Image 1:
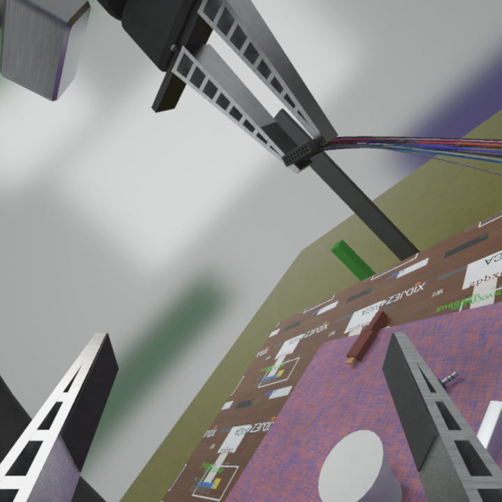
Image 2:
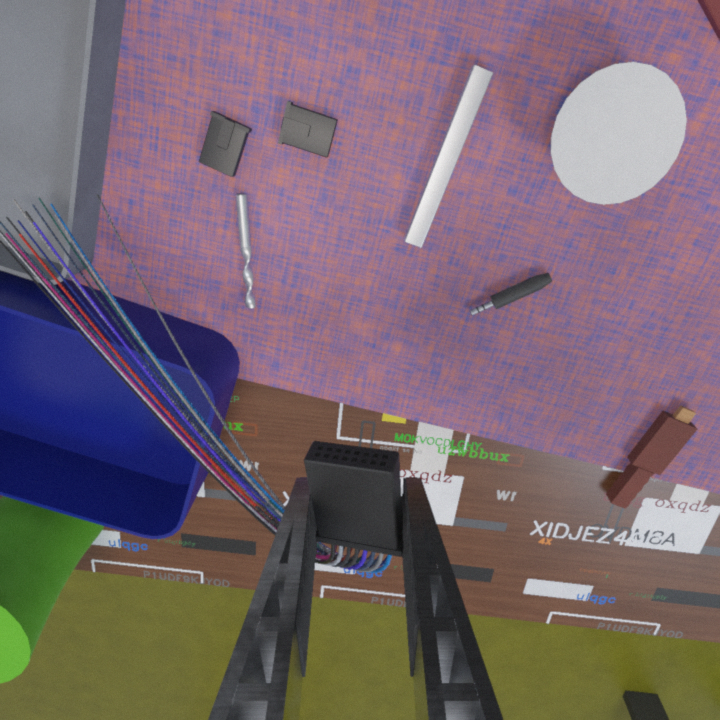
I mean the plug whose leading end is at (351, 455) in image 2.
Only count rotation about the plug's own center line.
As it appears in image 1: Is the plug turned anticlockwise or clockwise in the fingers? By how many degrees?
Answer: clockwise, 15°
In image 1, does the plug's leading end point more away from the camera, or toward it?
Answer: toward
